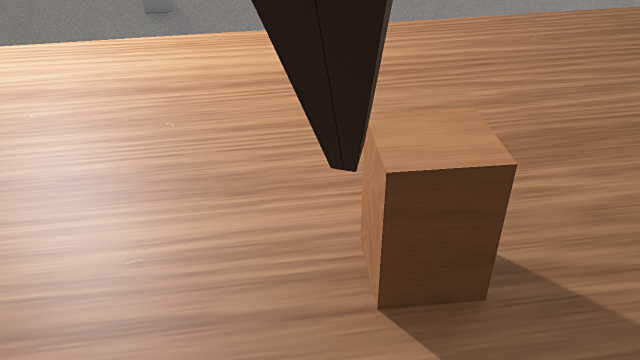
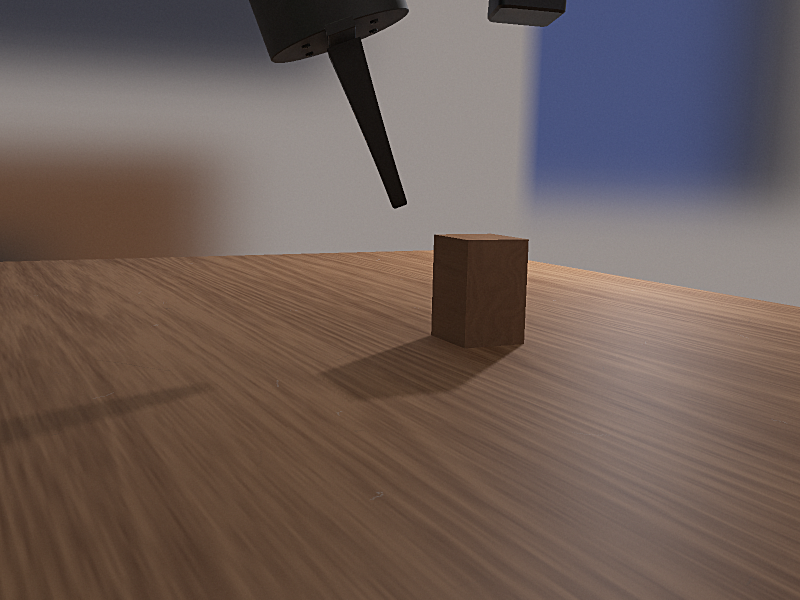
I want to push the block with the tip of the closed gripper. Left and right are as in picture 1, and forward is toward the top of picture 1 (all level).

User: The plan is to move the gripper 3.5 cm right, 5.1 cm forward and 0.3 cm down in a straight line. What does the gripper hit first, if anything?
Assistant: Nothing
